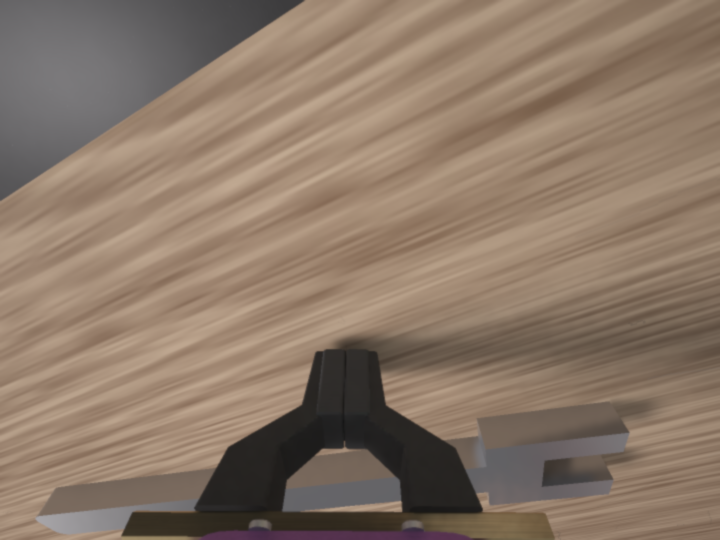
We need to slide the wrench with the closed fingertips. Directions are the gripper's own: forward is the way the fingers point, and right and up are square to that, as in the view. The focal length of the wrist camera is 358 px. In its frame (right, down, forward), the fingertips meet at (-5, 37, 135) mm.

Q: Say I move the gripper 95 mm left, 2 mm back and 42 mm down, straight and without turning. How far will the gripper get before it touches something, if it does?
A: All the way
